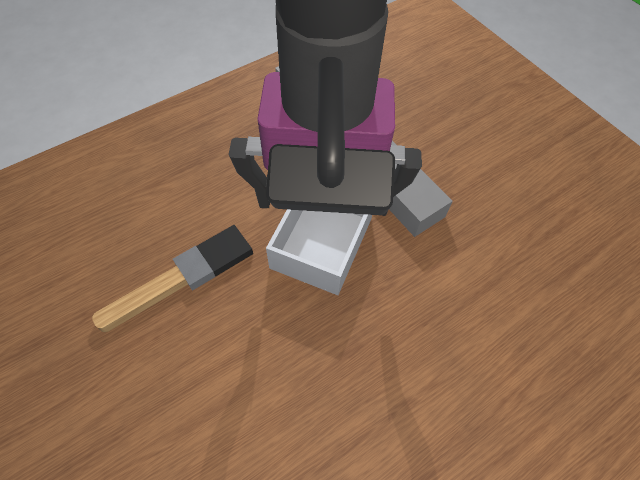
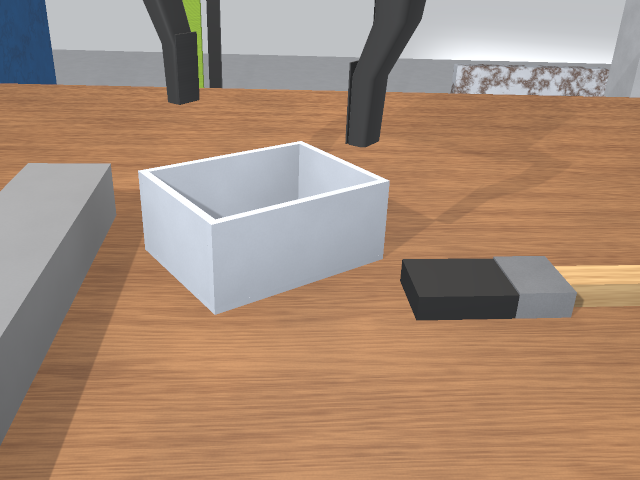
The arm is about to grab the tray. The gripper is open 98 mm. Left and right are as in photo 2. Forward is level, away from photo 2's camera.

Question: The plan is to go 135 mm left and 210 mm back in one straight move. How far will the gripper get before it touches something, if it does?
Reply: All the way
